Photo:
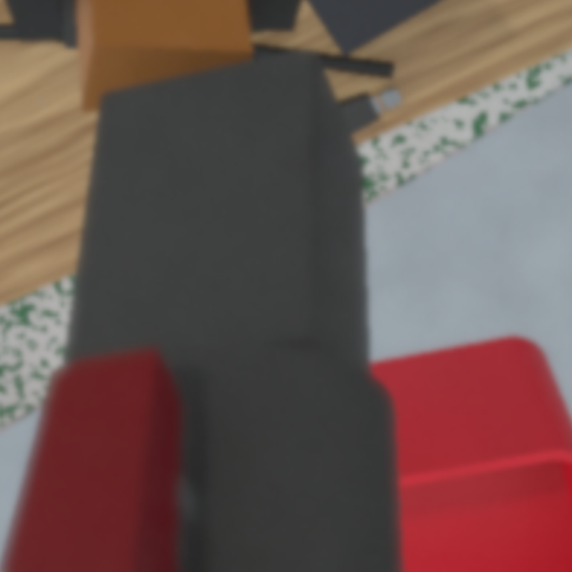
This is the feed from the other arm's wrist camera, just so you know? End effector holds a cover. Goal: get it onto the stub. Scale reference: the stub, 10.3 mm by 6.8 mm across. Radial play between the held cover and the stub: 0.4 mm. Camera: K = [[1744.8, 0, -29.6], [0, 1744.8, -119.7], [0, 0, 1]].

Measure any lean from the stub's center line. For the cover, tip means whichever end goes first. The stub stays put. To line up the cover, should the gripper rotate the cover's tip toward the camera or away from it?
Rotate the tip 8° toward the camera.

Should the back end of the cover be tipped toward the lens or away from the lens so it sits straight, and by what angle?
Away from the lens, 8°

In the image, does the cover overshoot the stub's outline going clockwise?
No.

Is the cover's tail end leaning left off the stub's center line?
yes

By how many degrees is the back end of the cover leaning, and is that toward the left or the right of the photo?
7°, toward the left.

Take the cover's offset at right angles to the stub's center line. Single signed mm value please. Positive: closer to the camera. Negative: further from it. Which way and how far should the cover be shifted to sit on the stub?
1.0

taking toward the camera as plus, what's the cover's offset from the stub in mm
-1.0 mm

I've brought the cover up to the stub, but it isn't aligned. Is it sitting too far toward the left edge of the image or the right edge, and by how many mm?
The right edge, 3.9 mm

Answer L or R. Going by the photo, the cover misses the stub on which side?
R
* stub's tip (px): (165, 82)
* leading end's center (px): (231, 129)
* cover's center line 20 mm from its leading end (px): (219, 380)
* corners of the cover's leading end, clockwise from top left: (96, 90), (315, 43), (366, 167), (155, 207)
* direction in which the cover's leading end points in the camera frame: [0.15, -0.58, 0.80]
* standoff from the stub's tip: 3.5 mm
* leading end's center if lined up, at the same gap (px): (169, 124)
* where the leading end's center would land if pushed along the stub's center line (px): (226, 87)
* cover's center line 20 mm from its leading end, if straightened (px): (266, 410)
